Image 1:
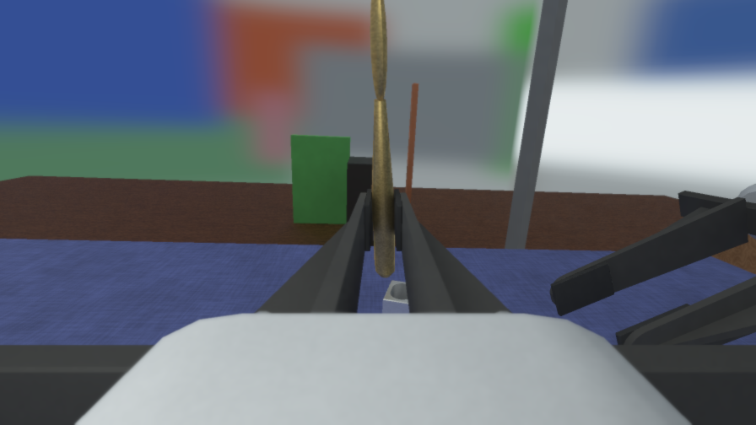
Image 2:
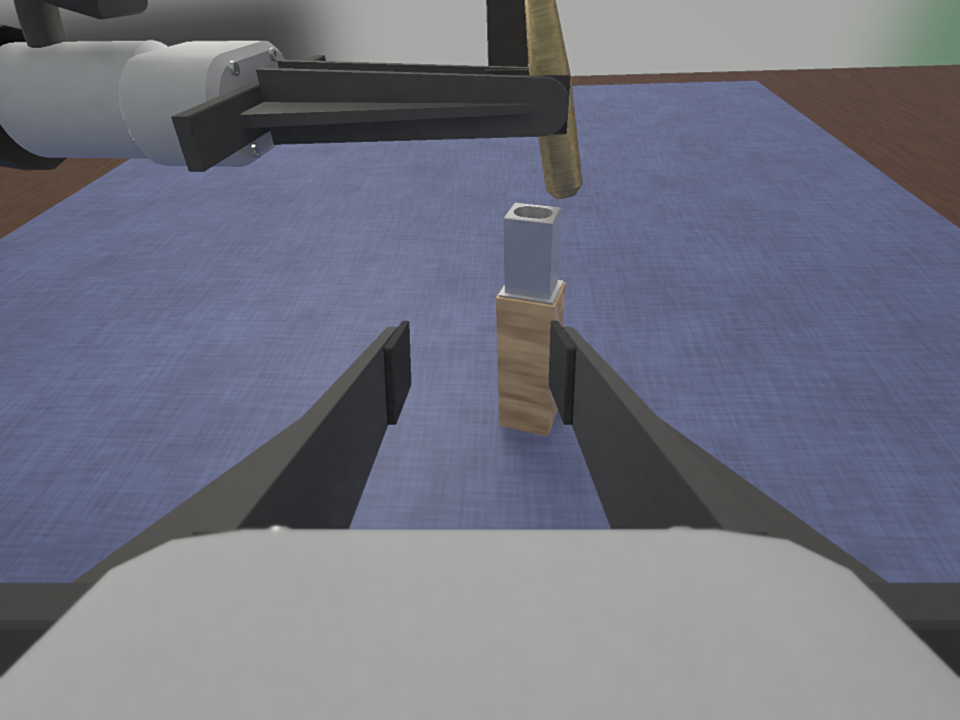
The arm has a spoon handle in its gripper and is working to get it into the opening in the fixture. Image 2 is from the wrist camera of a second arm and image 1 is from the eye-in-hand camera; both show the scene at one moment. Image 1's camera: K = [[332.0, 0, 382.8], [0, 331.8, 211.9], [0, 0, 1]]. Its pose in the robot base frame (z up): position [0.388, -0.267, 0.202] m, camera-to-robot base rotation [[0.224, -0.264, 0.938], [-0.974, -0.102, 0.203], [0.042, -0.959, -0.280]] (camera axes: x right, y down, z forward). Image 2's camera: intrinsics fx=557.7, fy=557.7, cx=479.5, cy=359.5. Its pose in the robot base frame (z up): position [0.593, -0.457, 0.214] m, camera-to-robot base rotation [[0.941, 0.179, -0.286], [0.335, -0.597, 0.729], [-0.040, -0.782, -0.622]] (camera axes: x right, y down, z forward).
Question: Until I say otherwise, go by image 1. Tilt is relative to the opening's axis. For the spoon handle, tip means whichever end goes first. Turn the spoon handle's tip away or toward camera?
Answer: toward
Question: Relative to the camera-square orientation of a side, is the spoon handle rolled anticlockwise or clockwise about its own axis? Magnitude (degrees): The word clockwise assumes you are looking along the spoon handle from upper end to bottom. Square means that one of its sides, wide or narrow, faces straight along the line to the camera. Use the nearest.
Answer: 6° anticlockwise
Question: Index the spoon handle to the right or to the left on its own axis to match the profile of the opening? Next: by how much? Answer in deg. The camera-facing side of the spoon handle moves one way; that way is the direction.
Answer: 20° left
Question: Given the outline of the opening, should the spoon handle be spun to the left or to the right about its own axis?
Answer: left
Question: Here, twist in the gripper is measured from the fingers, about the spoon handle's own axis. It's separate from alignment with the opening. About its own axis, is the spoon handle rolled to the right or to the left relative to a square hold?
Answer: right
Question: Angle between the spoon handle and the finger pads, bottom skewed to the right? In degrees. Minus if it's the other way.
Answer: 1
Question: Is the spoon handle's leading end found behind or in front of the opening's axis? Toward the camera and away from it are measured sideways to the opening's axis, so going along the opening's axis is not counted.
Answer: behind
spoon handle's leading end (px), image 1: (384, 272)
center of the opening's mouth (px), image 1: (402, 291)
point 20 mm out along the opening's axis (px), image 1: (404, 254)
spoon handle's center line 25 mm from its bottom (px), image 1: (383, 232)
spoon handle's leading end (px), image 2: (565, 195)
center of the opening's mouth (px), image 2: (533, 212)
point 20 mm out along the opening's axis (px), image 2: (534, 163)
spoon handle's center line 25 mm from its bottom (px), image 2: (557, 133)
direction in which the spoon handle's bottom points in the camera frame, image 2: [0.21, 0.82, 0.54]
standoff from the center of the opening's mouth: 3.5 mm
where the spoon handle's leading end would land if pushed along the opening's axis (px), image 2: (564, 203)
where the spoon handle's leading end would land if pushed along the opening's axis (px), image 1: (384, 278)
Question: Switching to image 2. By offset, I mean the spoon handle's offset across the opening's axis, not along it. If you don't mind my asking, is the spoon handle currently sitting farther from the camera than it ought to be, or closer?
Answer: farther
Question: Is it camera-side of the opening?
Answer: No.
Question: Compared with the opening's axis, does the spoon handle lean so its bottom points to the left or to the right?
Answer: right
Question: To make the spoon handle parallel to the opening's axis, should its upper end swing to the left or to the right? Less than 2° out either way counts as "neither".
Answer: right
